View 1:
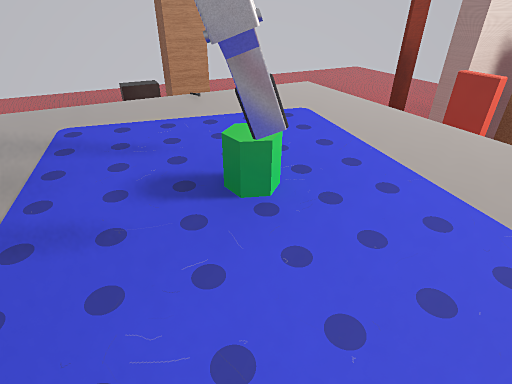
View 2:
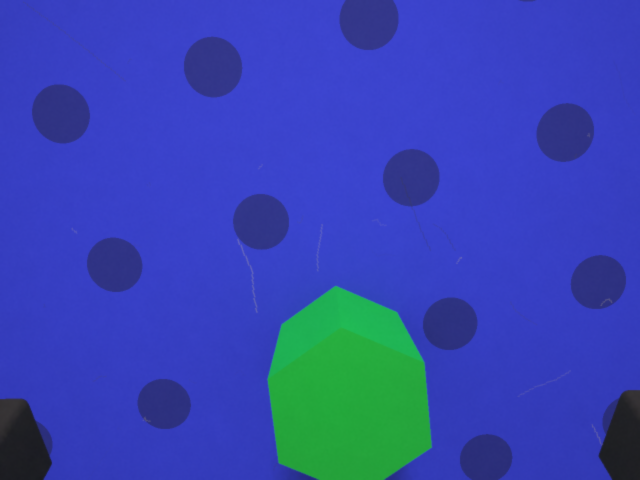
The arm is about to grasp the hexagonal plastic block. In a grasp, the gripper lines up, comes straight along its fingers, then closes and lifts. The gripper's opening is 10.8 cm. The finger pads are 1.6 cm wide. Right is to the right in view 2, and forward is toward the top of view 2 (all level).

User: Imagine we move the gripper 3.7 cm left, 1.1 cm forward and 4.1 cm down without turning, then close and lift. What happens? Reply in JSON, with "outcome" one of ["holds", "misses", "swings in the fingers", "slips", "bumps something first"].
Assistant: {"outcome": "bumps something first"}
